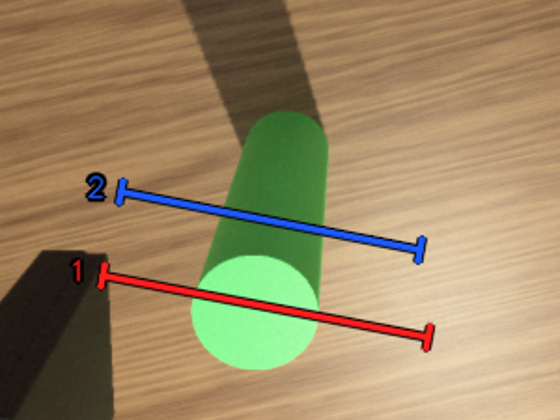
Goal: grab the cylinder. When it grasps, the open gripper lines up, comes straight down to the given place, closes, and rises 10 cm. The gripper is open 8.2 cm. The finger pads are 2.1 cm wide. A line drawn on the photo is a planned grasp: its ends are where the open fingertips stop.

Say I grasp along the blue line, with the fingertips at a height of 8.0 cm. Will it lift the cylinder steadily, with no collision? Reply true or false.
true
